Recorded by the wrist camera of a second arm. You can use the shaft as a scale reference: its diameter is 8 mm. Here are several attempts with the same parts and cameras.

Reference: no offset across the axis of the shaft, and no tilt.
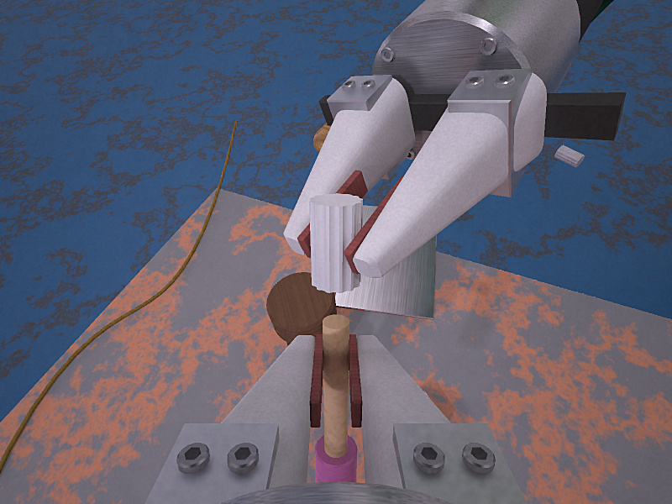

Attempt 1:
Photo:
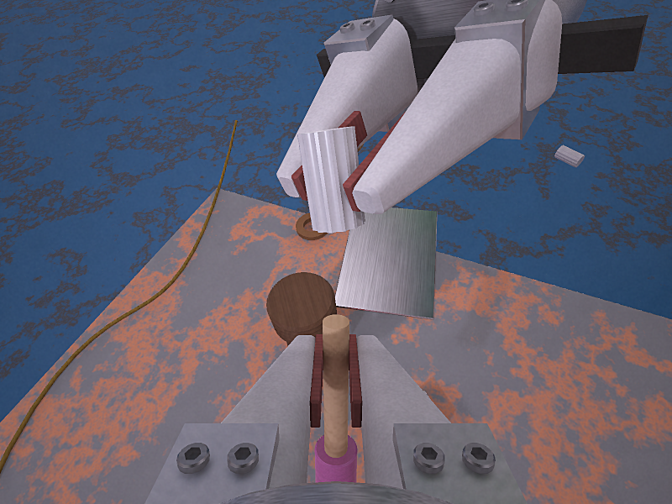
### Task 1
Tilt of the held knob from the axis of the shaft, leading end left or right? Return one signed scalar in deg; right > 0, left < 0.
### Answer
8

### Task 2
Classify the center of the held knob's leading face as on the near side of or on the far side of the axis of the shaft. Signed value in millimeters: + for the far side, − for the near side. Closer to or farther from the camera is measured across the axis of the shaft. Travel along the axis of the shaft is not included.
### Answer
-1.8

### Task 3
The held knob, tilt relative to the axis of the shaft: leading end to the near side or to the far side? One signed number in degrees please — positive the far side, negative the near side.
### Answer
-3

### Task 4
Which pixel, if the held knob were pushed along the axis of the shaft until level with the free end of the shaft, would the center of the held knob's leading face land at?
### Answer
(338, 325)

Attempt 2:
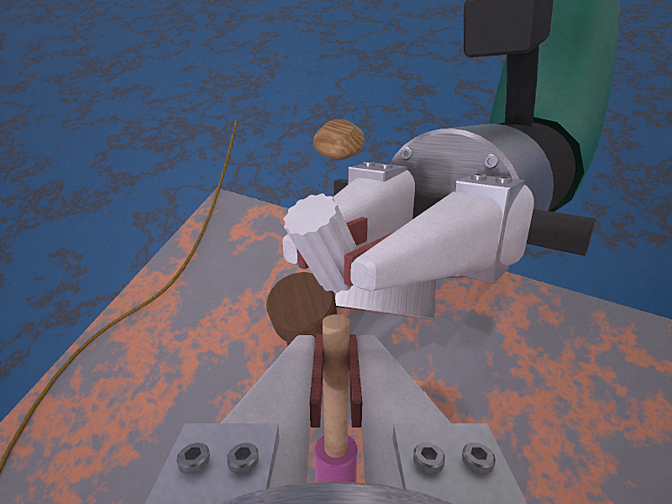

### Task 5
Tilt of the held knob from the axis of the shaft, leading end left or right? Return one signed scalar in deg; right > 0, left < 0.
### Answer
19

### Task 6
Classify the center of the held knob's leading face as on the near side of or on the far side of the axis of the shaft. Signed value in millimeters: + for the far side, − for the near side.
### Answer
1.6

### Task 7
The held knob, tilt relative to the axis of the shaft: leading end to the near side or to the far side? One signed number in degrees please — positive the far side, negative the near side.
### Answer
26

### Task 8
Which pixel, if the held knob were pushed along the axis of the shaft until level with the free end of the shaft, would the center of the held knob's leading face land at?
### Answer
(340, 318)
